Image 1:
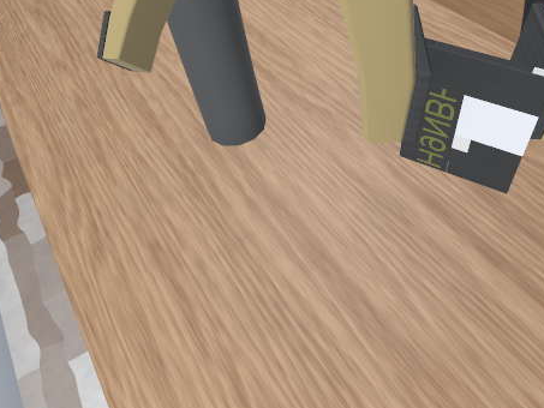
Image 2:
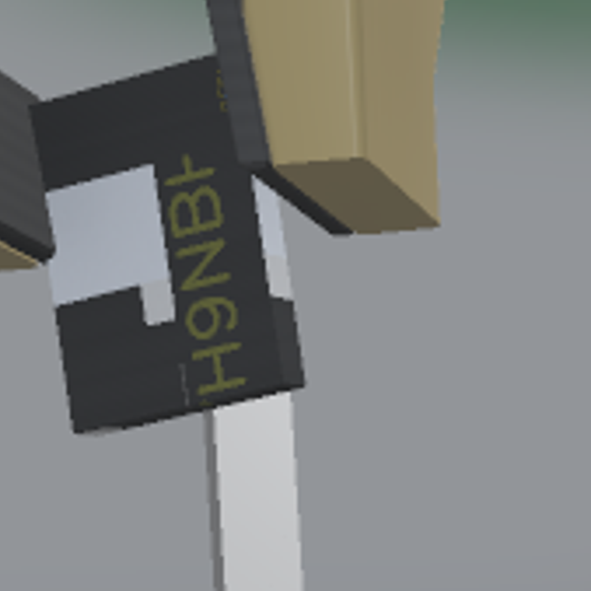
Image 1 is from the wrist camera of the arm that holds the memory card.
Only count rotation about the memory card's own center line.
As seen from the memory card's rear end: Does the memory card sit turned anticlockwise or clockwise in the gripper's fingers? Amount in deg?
clockwise, 29°

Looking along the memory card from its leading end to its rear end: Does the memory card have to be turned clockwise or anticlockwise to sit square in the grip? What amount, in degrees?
clockwise, 29°

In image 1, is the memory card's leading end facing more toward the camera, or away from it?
away
